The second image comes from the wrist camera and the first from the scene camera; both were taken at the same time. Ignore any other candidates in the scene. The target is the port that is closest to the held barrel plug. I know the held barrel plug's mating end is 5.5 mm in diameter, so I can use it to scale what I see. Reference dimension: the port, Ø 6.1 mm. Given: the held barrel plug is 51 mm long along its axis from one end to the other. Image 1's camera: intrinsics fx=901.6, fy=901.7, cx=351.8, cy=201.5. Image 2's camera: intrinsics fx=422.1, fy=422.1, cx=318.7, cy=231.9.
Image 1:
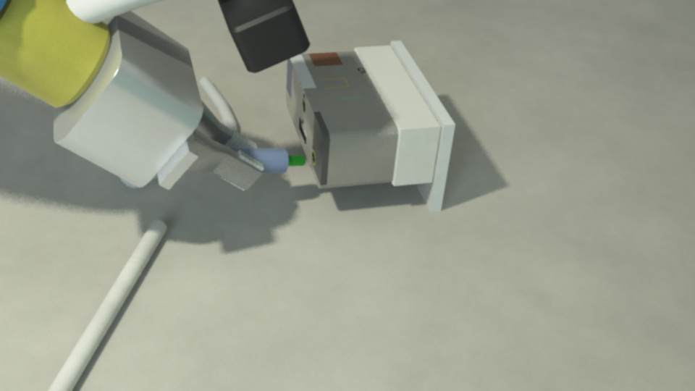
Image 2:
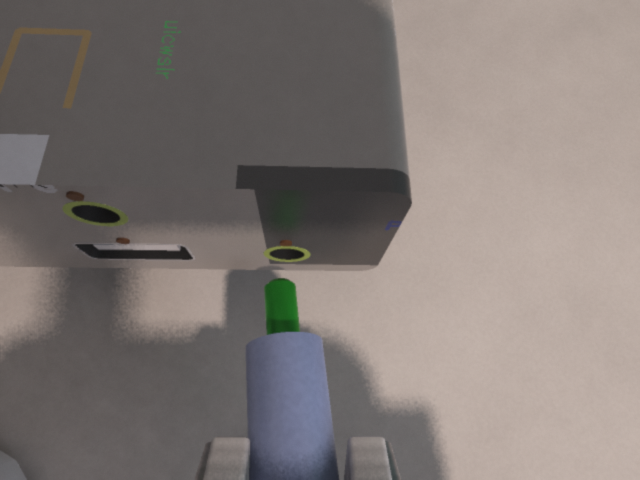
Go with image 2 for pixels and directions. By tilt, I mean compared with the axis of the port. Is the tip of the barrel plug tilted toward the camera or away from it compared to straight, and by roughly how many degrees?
Away from the camera, 10°

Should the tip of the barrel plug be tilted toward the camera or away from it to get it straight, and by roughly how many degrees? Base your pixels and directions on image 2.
Toward the camera, 10°

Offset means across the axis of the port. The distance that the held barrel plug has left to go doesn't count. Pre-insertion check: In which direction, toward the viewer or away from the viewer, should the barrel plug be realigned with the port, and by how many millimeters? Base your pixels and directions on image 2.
Toward the viewer, 2 mm

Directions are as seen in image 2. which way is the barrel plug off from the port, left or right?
left

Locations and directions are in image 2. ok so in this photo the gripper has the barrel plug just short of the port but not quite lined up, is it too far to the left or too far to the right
too far to the left

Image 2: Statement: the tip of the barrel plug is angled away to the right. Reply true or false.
false

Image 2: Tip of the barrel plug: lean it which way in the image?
Right

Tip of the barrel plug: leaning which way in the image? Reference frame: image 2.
Left
